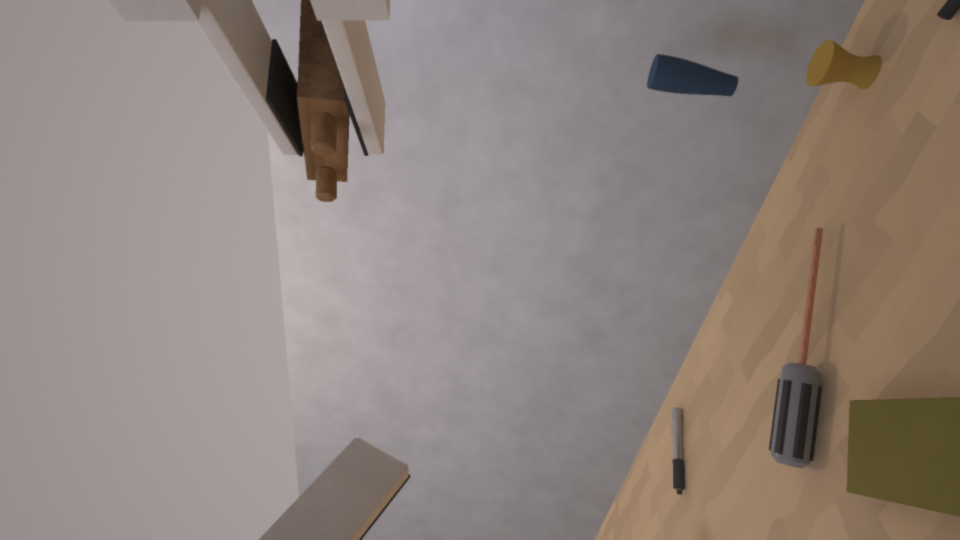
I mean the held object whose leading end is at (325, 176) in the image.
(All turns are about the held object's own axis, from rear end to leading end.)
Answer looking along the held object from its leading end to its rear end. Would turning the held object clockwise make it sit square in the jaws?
No
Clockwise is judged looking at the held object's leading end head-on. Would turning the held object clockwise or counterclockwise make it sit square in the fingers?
Counterclockwise
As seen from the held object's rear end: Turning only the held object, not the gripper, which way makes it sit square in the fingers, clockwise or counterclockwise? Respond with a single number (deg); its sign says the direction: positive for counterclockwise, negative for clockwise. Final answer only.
-13
